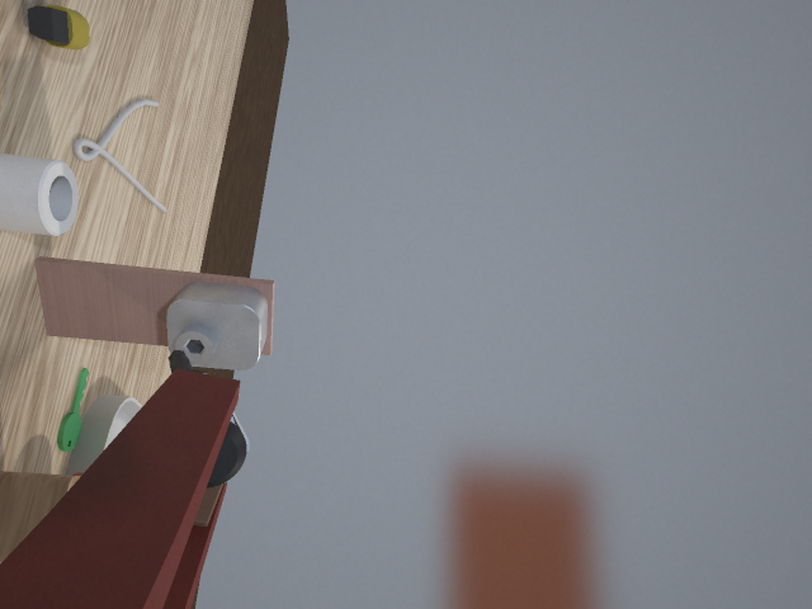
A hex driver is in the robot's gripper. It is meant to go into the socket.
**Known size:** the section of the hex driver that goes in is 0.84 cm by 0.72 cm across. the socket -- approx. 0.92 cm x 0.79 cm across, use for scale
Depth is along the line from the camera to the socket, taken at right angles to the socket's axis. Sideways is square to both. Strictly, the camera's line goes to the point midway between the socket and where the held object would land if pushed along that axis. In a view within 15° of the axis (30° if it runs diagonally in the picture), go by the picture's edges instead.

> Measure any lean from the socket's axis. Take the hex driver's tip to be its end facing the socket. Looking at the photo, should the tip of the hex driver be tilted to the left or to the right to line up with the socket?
To the right.
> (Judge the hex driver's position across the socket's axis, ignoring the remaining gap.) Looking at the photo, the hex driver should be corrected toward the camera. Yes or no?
No
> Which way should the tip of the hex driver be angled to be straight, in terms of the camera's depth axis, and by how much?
Toward the camera, 26.8°
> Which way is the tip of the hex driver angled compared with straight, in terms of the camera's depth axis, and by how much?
Away from the camera, 26.8°
